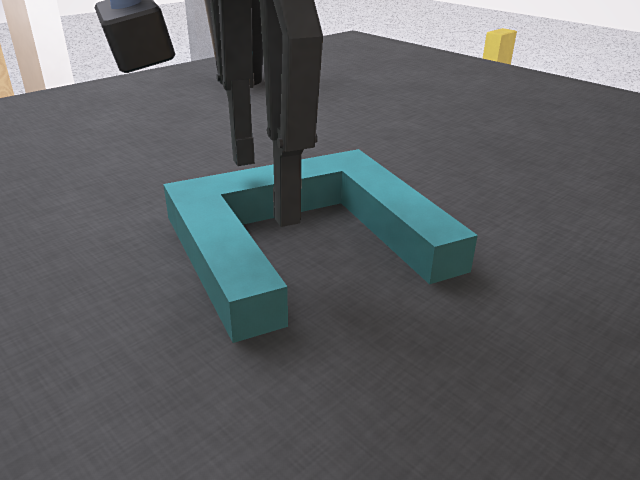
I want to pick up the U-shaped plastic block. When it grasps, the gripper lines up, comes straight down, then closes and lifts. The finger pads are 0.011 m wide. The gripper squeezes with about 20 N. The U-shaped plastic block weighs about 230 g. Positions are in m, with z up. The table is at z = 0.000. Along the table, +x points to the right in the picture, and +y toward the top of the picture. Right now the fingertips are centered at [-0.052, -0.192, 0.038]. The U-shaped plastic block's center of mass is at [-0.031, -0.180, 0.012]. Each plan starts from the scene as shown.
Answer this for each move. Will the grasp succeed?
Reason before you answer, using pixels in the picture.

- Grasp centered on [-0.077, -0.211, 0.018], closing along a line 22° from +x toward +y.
Open fingertips: [155, 243] and [275, 222]
Their height above the table: 0.018 m
Way in: clear.
The fingers overlap it by 0.007 m from their tips.
Width at the pads: 0.029 m
Once gripped, the pads press on it head-on.
Weight: about 230 g
Center of mass: [300, 216], 0.059 m horizontally from the middle of where it's gripped
The pads can hold that.
Answer: Yes

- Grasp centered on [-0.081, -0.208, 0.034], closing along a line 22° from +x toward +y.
Open fingertips: [145, 216] and [268, 195]
Their height above the table: 0.034 m
Way in: clear.
Between the pads: nothing. They close 0.009 m short of it.
Answer: No

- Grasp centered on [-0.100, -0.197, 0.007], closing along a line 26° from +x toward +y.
Open fingertips: [125, 248] and [240, 223]
Their height above the table: 0.007 m
Way in: clear.
The fingers overlap it by 0.017 m from their tips.
Width at the pads: 0.028 m
Once gripped, the pads press on it head-on.
Weight: about 230 g
Center of mass: [300, 216], 0.059 m horizontally from the middle of where it's gripped
The pads can hold that.
Answer: Yes
